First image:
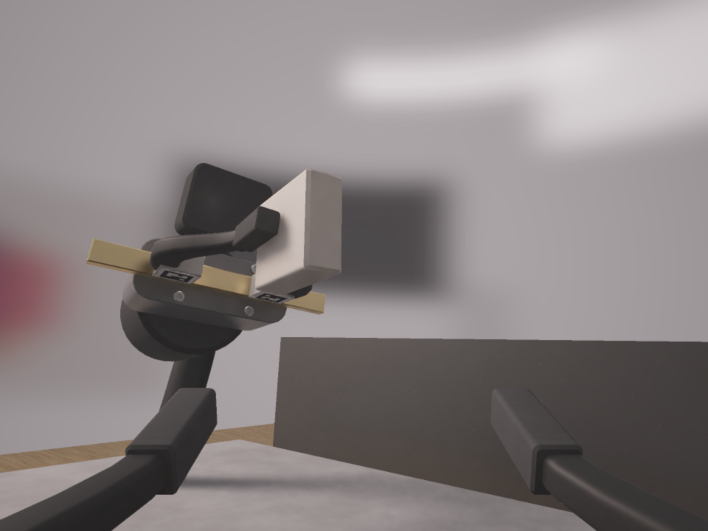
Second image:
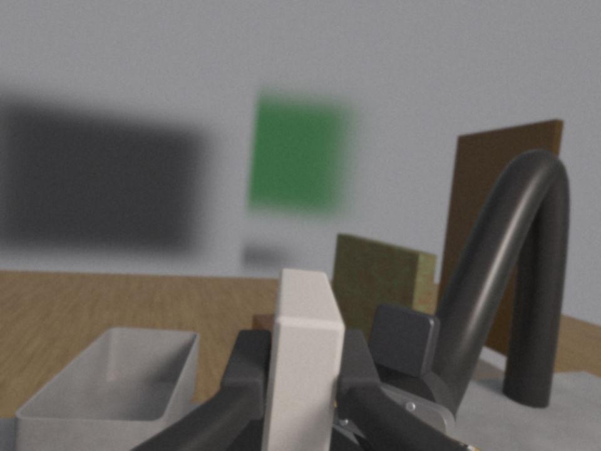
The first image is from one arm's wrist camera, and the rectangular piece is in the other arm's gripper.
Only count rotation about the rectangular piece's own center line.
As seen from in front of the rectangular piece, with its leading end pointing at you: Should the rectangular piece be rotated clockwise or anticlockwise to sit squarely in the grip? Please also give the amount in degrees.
clockwise, 6 degrees

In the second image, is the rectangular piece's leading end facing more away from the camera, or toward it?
away
